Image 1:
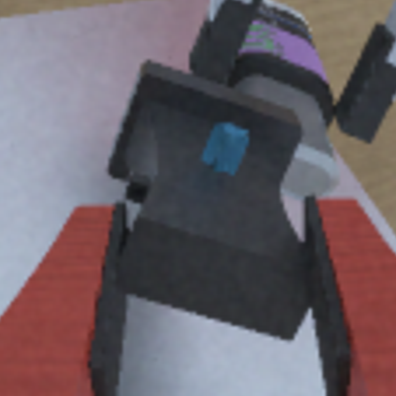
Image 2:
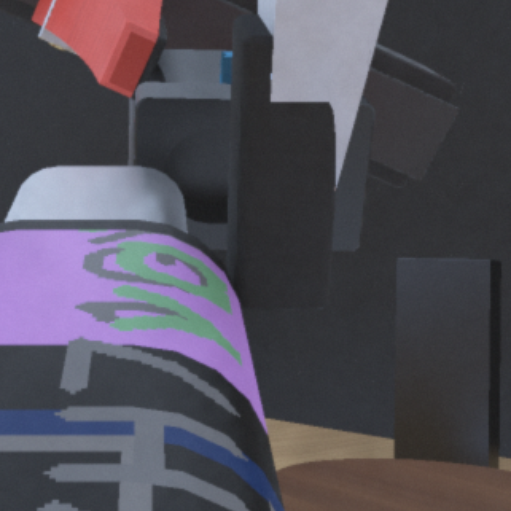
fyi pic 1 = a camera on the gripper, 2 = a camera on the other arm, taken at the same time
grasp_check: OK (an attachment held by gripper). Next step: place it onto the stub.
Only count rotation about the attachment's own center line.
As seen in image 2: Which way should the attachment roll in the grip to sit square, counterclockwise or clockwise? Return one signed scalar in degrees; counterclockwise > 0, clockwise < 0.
-23

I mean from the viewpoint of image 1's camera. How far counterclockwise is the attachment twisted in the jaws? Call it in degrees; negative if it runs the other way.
-23
